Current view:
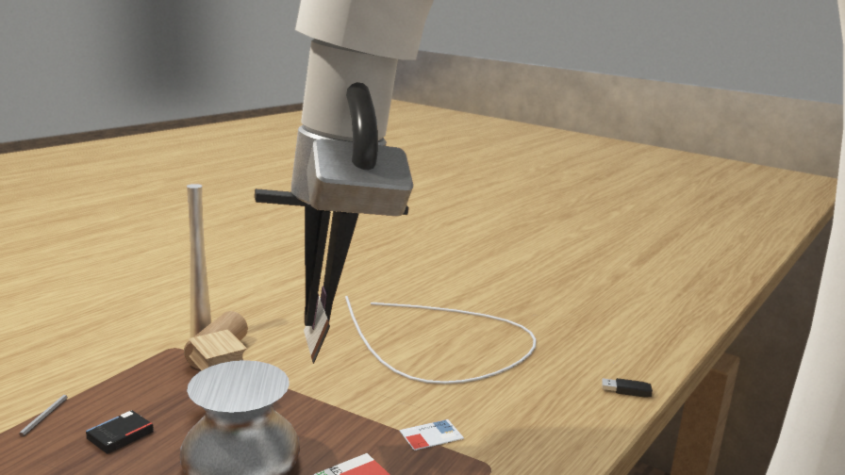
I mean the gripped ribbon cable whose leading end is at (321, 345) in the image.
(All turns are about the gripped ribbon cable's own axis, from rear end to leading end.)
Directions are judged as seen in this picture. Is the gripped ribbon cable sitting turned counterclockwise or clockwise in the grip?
clockwise

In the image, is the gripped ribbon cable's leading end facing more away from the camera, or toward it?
toward
